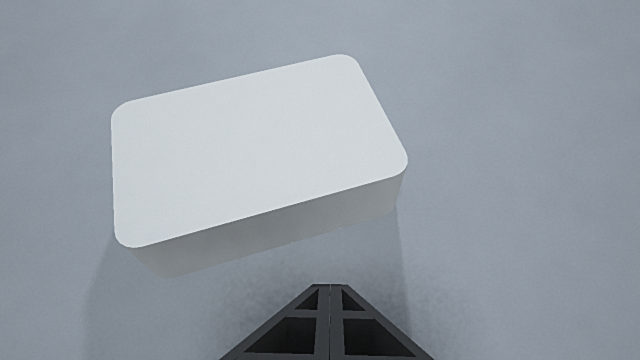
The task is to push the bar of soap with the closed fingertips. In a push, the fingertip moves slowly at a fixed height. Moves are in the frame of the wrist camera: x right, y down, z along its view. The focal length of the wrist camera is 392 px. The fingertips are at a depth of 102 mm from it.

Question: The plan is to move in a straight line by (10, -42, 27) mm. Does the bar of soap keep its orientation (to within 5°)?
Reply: No.

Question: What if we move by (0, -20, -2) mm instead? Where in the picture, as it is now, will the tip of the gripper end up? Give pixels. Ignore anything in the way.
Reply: (330, 234)

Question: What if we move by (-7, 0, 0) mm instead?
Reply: (303, 309)

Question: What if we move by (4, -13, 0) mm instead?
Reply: (343, 260)
